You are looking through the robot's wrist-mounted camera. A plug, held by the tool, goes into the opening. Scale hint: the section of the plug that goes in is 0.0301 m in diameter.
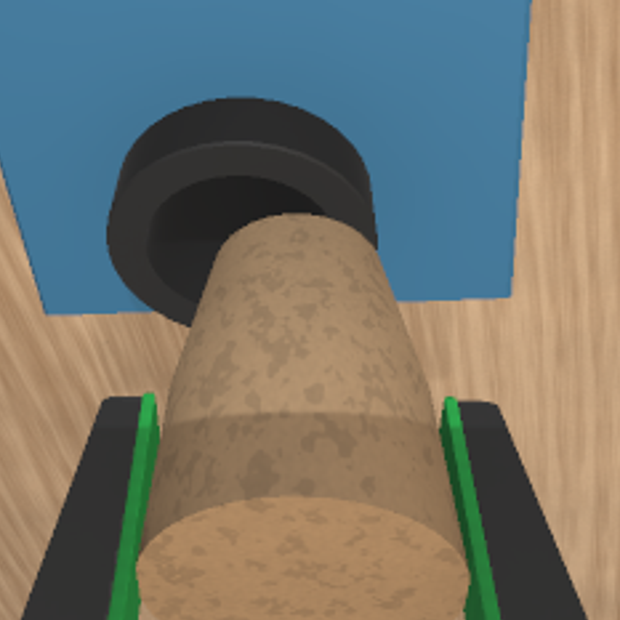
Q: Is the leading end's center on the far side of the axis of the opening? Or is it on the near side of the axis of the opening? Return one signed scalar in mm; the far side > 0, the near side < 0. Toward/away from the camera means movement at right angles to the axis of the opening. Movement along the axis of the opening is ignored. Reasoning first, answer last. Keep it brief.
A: Leading end at (297, 273), opening at (241, 247)
Gap along the axis ≈ 13.6 mm
Pushed straight in, it lands at (296, 195)
Its miss has a component of 54.3 px to the near side
Scale that way ≈ 4.7 px/mm
Offset = 54.3 / 4.7 = 11.6 mm
Answer: -11.6
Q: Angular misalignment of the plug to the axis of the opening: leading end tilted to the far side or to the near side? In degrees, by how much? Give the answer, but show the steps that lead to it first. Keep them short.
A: Leading end at (297, 273)
30 mm back along its center line: (300, 541)
If it were straight, that would be at (302, 537)
The difference has a component of 3.9 px to the far side
At about 5.57 px/mm, that's 3.9 / 5.57 = 0.7 mm
Its rear end leans asin(0.7 / 30) = 1° that way, so its leading end points to the near side
Answer: 1 degree to the near side
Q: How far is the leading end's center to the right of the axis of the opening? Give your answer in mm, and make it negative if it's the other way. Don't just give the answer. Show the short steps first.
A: Leading end at (297, 273), opening at (241, 247)
Gap along the axis ≈ 13.6 mm
Pushed straight in, it lands at (296, 195)
Its miss has a component of 53.7 px right
Scale that way ≈ 6.47 px/mm
Offset = 53.7 / 6.47 = 8.3 mm
Answer: +8.3
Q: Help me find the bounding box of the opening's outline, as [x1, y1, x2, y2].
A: [145, 175, 337, 312]
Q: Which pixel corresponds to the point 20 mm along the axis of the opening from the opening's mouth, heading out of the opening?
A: (233, 373)
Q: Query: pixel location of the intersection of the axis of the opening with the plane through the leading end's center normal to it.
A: (236, 328)
